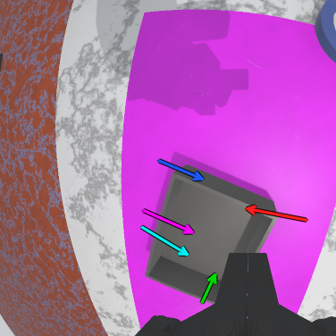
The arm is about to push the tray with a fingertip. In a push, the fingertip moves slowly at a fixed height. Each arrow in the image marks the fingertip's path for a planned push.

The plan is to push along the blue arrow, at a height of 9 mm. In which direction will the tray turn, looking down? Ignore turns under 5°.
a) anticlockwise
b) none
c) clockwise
c
